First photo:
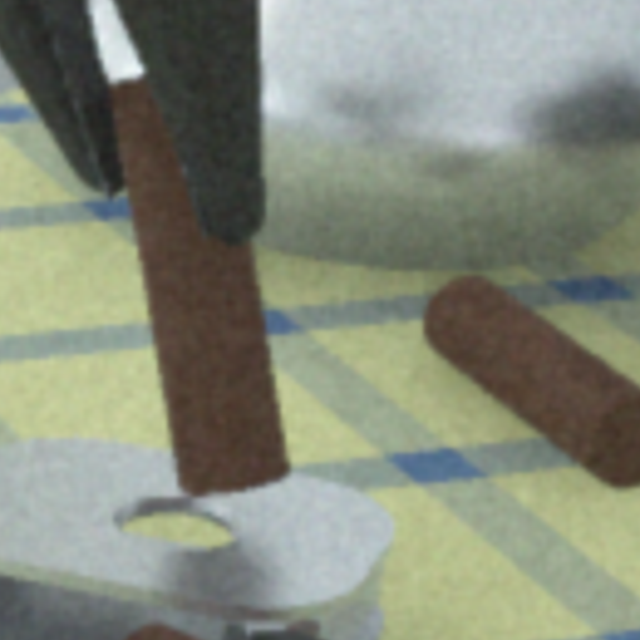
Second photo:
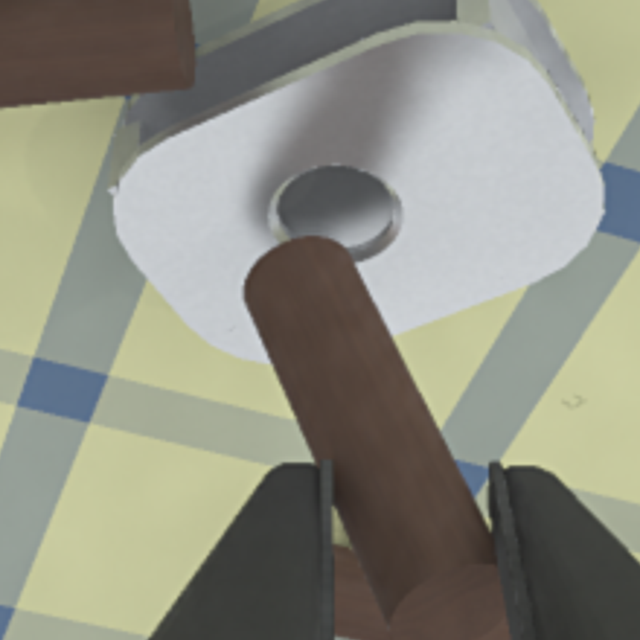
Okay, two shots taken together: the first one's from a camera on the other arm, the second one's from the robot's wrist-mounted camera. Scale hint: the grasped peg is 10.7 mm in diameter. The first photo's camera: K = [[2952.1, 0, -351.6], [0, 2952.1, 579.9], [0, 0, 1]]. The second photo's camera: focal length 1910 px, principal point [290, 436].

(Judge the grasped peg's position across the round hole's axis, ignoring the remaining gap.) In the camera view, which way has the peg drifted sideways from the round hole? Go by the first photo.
To the right
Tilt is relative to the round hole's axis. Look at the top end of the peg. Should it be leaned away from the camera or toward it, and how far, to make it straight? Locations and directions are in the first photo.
Toward the camera, 13 degrees
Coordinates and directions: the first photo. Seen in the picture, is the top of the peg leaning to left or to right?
left
